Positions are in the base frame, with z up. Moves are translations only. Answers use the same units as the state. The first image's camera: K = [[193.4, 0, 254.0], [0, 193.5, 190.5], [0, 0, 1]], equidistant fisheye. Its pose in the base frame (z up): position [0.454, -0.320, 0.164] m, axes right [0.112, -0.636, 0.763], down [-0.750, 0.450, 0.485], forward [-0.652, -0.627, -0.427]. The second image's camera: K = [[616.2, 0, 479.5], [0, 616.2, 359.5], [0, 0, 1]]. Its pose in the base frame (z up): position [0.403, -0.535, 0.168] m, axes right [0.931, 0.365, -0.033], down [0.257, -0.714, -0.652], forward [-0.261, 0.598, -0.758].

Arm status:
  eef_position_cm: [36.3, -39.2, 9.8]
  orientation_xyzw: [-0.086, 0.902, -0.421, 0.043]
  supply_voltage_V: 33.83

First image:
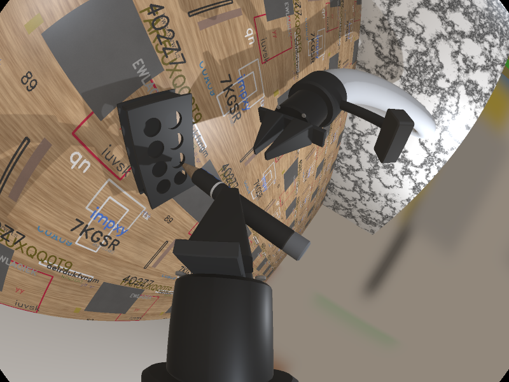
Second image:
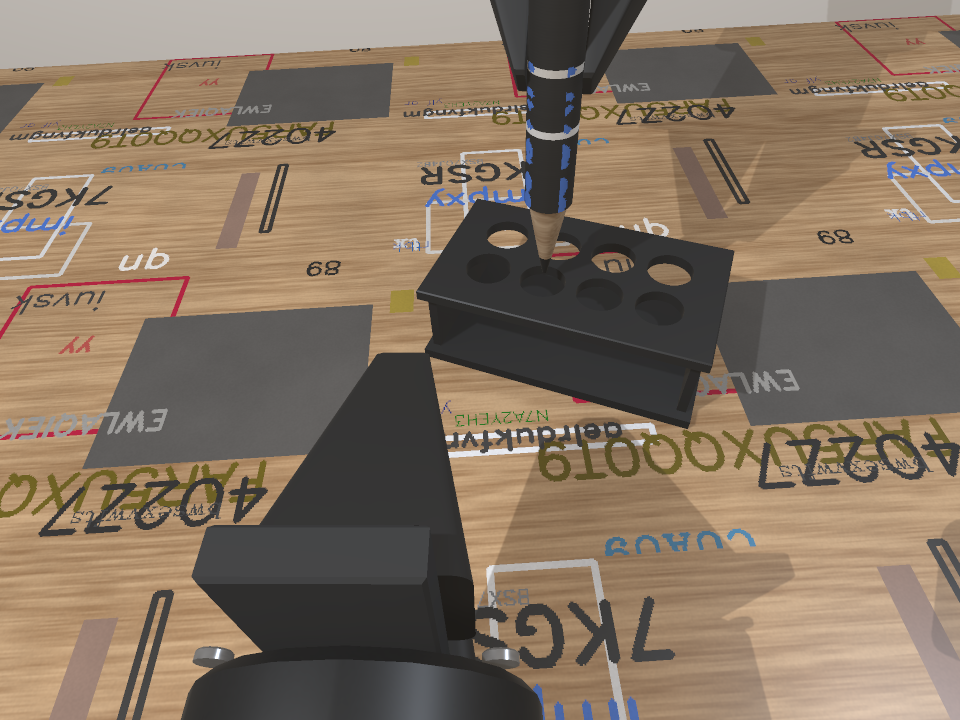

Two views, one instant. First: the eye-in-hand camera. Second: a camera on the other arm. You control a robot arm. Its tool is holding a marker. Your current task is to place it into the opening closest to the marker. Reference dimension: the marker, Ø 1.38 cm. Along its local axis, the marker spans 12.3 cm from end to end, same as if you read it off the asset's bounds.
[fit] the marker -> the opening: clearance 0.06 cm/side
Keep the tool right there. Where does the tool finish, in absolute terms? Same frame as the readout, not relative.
[36.3, -39.2, 9.8]
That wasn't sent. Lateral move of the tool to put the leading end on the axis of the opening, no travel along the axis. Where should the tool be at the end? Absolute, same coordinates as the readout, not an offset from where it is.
[36.3, -39.2, 9.8]
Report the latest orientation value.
[-0.086, 0.902, -0.421, 0.043]
